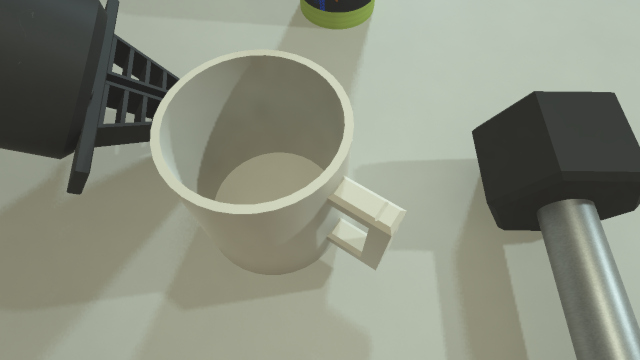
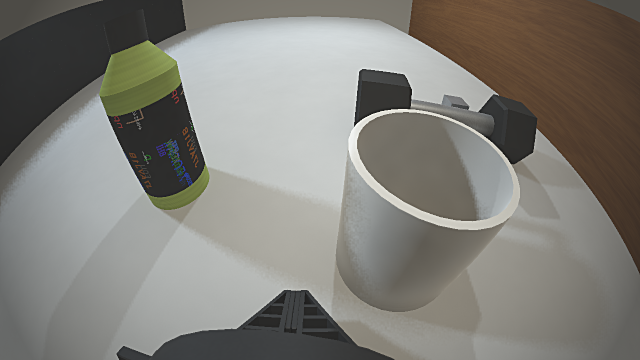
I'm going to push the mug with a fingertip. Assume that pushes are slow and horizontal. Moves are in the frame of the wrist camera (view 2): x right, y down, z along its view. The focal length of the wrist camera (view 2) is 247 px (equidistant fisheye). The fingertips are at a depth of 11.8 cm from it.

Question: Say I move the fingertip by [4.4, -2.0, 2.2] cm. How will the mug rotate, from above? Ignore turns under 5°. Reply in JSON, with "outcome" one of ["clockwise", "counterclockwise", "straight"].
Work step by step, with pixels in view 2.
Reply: The push goes from [296, 303] to [374, 254].
In view 2, it goes mostly right.
The center of mass is at [415, 216]. Projected to the push's height, it's at [403, 240].
The push's line passes through the center of mass.
Pushing right, through the center of mass, slides it with almost no turn.
Answer: {"outcome": "straight"}
